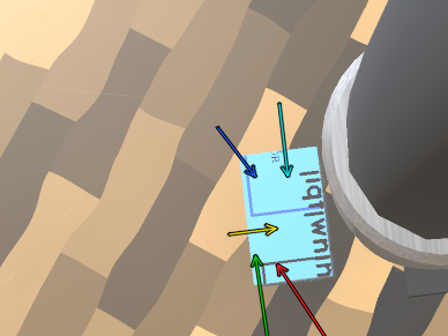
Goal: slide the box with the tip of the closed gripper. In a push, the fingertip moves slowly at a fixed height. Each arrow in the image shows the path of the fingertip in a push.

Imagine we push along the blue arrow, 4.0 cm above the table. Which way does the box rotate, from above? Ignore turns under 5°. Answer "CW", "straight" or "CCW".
straight
